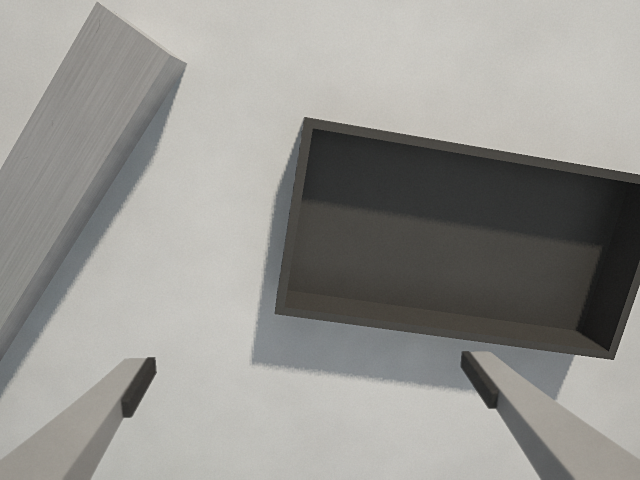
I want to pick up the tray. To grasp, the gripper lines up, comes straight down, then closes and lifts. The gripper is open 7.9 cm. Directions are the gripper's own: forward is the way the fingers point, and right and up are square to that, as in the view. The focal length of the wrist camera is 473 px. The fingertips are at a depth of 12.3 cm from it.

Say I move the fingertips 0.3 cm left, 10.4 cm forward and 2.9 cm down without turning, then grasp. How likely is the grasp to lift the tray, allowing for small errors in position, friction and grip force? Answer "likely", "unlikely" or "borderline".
borderline

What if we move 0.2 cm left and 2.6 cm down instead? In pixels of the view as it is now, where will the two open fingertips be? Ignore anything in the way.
(155, 451) and (444, 443)

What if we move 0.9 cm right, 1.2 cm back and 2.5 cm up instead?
(173, 288) and (526, 283)

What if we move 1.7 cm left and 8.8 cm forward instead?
(175, 263) and (355, 262)

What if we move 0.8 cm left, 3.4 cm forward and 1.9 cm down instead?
(165, 364) and (398, 360)

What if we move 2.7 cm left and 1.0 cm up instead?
(42, 330) and (358, 325)

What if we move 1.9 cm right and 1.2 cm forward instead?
(237, 341) and (510, 336)

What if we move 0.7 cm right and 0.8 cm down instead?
(184, 392) and (481, 386)
